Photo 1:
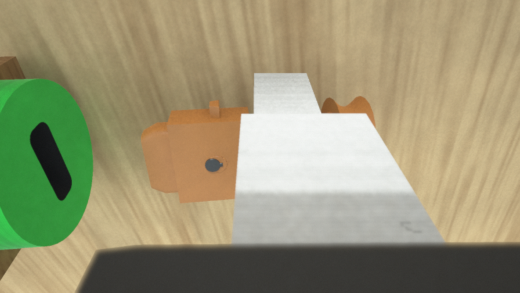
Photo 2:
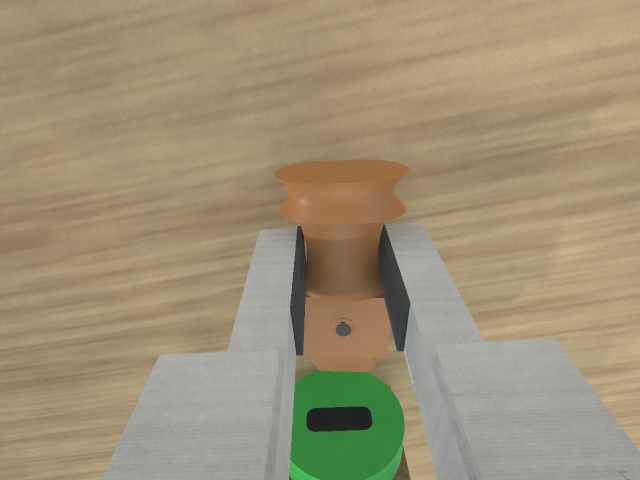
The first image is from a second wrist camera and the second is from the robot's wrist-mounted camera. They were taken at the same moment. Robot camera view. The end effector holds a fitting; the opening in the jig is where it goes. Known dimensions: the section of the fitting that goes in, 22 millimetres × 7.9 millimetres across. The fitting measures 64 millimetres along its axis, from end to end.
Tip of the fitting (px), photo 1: [148, 159]
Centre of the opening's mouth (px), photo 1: [53, 162]
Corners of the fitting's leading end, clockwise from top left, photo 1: [144, 127], [155, 178], [151, 191], [140, 137]
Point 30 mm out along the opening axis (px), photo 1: [162, 157]
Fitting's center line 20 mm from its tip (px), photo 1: [216, 155]
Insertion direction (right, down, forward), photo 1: [-1.00, 0.05, -0.08]
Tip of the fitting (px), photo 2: [344, 363]
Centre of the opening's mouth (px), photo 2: [339, 418]
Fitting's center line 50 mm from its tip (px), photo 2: [341, 224]
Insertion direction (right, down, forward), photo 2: [0.05, 0.87, 0.50]
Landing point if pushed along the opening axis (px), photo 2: [345, 412]
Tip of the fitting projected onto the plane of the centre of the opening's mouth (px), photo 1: [60, 164]

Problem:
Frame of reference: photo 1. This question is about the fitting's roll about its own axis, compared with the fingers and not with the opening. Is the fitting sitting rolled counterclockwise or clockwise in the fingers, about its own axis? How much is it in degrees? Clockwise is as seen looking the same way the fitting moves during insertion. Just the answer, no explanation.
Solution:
Clockwise, 5 degrees

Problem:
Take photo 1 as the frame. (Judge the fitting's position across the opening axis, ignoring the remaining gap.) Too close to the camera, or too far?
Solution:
Too far.

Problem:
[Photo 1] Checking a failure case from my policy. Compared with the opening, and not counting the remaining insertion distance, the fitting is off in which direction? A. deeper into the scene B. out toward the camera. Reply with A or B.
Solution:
A

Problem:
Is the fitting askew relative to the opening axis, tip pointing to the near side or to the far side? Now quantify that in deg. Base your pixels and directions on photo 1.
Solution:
Near side, 1 degree

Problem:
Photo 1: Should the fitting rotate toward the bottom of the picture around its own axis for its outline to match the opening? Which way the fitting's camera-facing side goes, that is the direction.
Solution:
Yes

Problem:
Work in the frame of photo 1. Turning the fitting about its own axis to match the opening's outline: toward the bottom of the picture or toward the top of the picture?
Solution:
Down

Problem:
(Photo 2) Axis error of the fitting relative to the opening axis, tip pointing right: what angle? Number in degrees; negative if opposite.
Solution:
0
